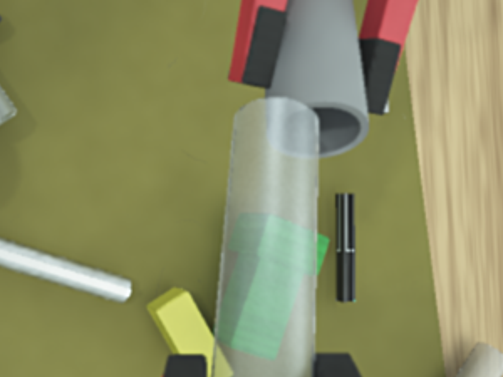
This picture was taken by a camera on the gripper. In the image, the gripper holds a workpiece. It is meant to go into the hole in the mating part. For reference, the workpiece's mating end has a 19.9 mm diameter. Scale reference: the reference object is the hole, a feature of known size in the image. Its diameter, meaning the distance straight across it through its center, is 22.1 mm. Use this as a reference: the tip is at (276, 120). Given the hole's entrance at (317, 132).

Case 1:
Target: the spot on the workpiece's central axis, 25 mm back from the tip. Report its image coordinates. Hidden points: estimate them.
(270, 215)

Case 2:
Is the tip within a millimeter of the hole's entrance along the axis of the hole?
No

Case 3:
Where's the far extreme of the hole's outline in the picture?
(318, 154)

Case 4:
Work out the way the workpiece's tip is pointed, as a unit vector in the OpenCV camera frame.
[0.08, -0.89, 0.44]

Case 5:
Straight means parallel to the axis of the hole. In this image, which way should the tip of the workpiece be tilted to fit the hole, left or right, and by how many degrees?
Left, 5 degrees

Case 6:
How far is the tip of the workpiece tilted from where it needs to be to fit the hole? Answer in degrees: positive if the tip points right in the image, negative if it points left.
+5°

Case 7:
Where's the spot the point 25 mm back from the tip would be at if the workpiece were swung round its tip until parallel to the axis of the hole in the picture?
(281, 215)

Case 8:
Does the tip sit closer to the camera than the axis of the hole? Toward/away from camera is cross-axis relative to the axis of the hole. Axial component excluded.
Yes

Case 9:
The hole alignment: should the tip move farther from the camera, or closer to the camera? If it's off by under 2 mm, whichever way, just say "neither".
Farther

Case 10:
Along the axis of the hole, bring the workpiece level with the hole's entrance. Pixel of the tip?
(275, 101)

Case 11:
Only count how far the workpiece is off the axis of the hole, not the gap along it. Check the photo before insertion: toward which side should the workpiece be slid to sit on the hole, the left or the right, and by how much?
The right, 9.9 mm

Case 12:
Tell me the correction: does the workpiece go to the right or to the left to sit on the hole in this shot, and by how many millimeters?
To the right, 9.9 millimeters

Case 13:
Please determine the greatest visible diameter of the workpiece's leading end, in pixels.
76

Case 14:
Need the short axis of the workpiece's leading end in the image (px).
43
